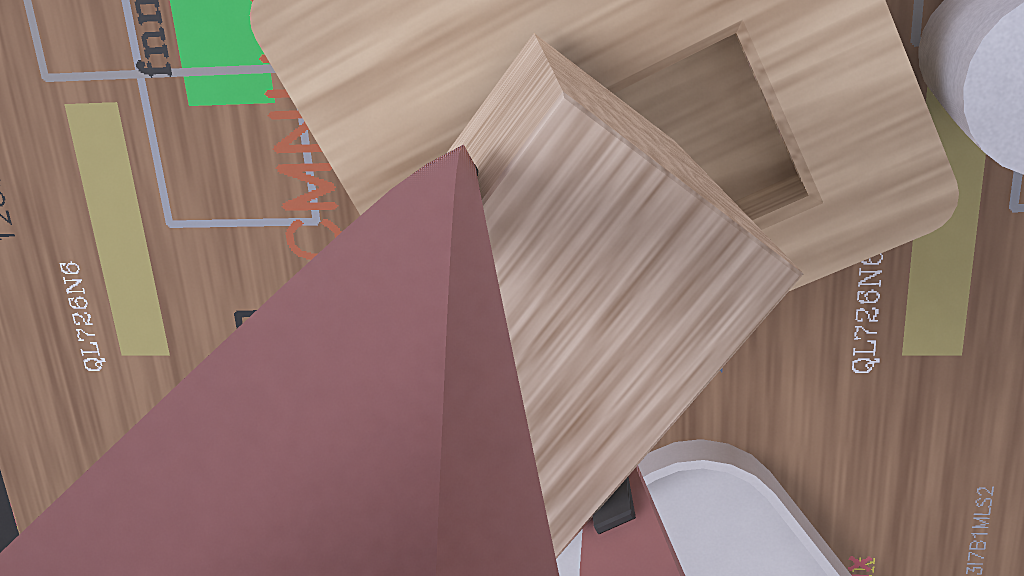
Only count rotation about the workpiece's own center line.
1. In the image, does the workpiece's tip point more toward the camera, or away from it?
away

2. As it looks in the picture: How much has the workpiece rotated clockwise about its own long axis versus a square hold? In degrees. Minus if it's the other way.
-25.6

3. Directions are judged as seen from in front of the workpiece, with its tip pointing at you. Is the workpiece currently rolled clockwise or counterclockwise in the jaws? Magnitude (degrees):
25.6 degrees clockwise
